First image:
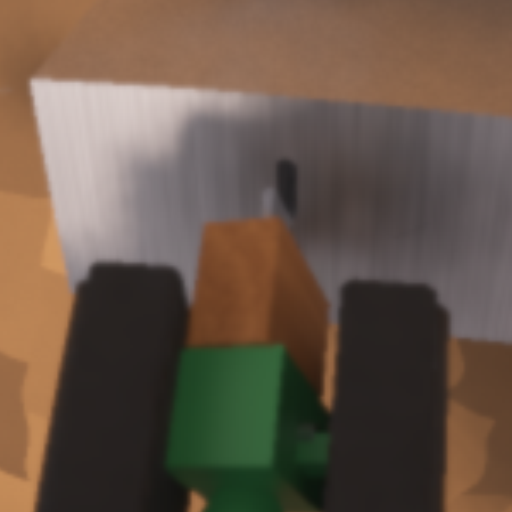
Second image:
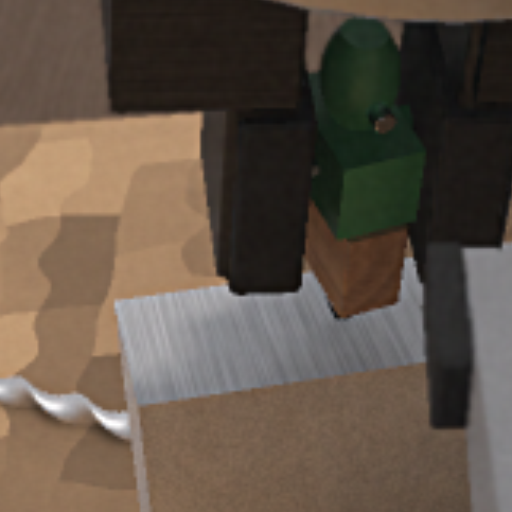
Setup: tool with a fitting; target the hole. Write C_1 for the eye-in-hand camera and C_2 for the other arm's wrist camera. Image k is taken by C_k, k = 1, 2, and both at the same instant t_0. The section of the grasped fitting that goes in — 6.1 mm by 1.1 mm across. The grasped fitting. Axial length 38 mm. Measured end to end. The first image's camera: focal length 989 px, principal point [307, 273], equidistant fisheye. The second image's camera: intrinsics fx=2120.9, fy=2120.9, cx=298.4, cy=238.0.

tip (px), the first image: [277, 204]
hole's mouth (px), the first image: [286, 190]
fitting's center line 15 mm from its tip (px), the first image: [261, 353]
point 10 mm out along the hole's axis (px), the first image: [264, 256]
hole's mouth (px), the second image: [338, 306]
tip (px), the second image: [333, 300]
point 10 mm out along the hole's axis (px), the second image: [331, 224]
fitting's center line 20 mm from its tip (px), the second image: [349, 167]
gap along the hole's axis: 0.0012 m
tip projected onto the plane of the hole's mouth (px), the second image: [334, 310]
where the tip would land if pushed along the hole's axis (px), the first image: [280, 197]

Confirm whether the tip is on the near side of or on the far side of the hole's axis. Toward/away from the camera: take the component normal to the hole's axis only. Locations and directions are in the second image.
near side

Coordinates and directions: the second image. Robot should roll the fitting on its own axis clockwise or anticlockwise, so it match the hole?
clockwise

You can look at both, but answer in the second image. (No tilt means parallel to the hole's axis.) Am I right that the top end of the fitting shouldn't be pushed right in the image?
Yes

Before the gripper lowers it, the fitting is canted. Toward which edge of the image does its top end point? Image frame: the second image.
Right

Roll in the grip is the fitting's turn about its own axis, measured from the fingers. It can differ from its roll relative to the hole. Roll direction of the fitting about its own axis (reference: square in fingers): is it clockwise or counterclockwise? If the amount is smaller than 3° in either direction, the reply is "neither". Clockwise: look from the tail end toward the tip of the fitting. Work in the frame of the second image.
counterclockwise

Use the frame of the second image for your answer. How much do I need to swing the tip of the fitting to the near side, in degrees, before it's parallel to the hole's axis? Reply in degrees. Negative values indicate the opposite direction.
21

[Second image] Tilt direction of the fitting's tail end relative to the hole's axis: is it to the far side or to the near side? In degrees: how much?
21° to the near side

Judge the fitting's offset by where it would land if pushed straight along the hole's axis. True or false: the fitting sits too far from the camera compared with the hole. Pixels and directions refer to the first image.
True

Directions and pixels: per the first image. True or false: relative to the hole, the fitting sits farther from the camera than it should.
True
